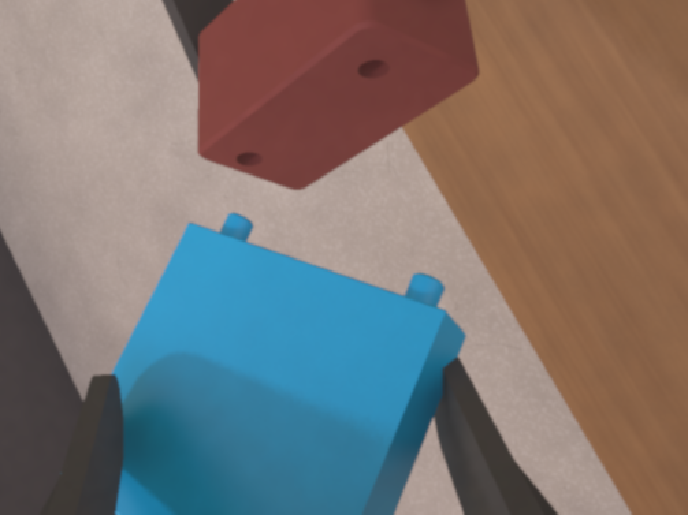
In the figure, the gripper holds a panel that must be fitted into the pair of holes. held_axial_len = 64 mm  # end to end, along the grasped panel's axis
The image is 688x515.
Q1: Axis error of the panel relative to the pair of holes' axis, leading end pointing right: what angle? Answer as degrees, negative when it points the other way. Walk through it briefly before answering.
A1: Leading end at [328, 245]
50 mm back along its center line: [219, 481]
If it were straight, that would be at [347, 511]
The difference has a component of 129.8 px left
At about 5.61 px/mm, that's 129.8 / 5.61 = 23.1 mm
Its back end leans asin(23.1 / 50) = 28° that way, so its leading end points right
Answer: 28

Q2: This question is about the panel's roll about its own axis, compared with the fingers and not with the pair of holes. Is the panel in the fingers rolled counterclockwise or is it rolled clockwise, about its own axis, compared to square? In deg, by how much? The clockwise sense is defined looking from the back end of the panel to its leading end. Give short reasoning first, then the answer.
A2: Across its leading end, its midline runs from [231, 214] to [444, 283]
Square in the fingers, that would run from [216, 194] to [449, 302]
So it's rolled about 28° counterclockwise
Answer: counterclockwise, 28 degrees

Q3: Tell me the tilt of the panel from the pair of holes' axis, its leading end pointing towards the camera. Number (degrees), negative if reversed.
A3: 10

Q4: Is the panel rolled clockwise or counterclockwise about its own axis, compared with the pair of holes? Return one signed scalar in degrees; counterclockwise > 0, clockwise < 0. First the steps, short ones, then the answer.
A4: Across its leading end, its midline runs from [231, 214] to [444, 283]
Matched to the pair of holes, that would run from [265, 239] to [409, 253]
So it's rolled about 27° clockwise
Answer: -27

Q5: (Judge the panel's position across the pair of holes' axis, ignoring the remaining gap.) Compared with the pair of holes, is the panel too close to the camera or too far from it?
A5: Too close

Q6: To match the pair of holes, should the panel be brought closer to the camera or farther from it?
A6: Farther
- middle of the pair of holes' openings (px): [306, 117]
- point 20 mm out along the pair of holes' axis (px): [311, 195]
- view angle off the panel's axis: 77 degrees

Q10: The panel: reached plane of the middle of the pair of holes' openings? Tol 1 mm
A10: no
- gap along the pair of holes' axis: 34.1 mm
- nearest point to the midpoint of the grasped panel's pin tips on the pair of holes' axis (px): [315, 255]
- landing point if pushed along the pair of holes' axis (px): [318, 106]
